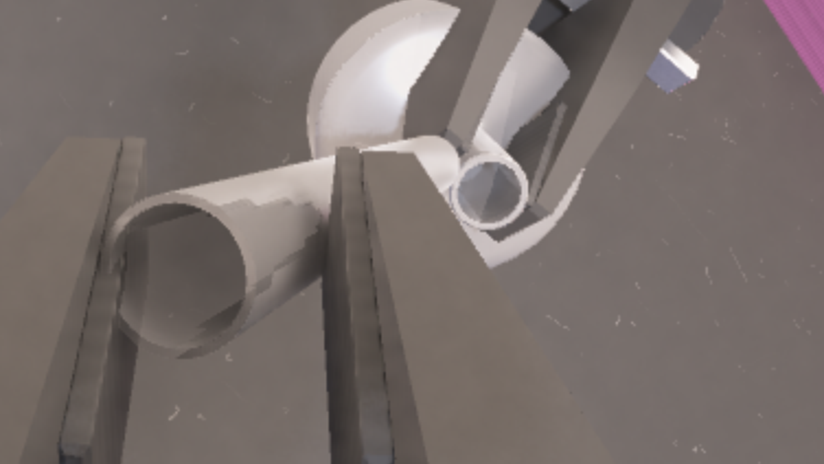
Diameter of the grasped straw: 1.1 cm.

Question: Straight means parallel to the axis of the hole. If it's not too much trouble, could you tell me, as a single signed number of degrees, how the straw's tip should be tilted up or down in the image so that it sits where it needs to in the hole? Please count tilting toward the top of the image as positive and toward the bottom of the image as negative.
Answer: +11°
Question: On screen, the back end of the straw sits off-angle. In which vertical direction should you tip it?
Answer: Down
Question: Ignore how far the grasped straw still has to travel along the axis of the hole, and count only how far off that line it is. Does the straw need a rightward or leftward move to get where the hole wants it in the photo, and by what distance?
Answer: Rightward, 12 mm
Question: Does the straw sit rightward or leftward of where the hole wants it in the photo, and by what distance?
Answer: Leftward, 12 mm
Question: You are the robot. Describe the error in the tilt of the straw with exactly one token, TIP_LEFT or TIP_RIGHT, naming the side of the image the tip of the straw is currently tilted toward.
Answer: TIP_RIGHT
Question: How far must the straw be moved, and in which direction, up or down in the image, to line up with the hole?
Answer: 6 mm down
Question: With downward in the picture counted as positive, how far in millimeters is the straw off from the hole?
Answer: -6 mm
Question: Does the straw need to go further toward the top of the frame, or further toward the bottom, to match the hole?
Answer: Further toward the bottom
